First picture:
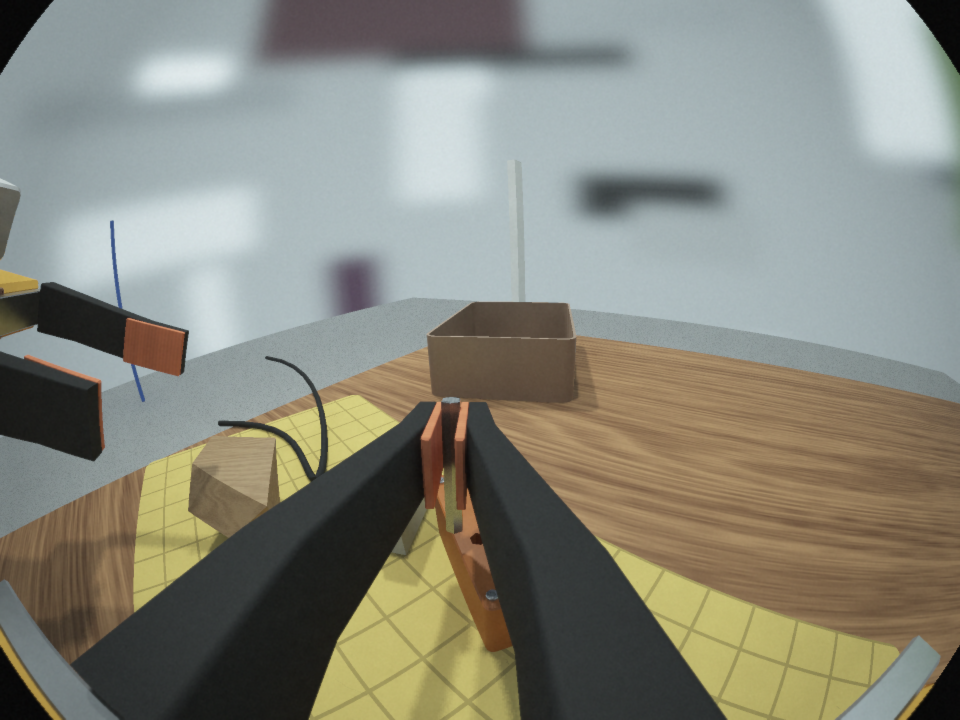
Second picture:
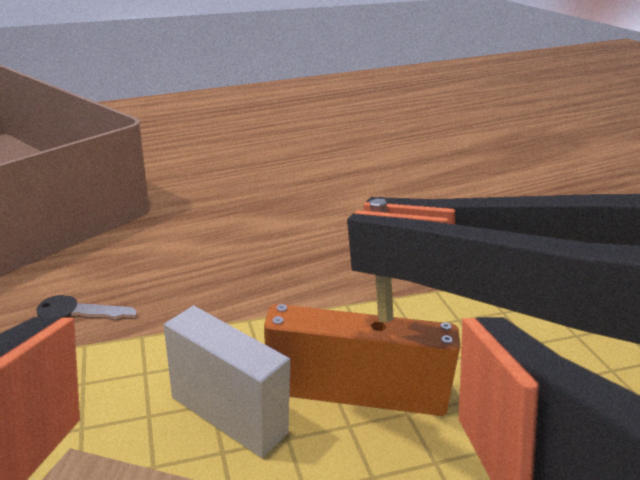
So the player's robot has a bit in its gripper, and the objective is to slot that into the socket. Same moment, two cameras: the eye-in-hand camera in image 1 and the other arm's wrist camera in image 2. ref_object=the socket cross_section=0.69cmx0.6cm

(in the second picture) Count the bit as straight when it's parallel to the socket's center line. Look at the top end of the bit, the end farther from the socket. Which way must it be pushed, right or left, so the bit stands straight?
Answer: Right
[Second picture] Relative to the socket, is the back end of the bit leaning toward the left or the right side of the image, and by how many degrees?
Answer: Toward the left side, 9 degrees
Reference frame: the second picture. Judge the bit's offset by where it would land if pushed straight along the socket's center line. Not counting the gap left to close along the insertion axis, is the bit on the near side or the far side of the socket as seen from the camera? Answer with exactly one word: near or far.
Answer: near
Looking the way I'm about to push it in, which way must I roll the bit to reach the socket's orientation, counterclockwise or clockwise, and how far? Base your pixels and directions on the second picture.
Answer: Counterclockwise, 19°.
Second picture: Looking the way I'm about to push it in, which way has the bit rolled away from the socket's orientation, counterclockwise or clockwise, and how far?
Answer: Clockwise, 19°.
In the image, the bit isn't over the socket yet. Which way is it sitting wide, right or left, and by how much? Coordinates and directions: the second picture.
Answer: Right, 2.5 mm
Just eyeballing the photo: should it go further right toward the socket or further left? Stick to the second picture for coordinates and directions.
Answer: It should go further left.
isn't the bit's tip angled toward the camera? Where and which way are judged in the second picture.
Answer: yes
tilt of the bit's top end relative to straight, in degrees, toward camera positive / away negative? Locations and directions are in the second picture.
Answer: -5°
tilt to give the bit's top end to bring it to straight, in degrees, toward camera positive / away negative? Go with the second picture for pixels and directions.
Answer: +5°
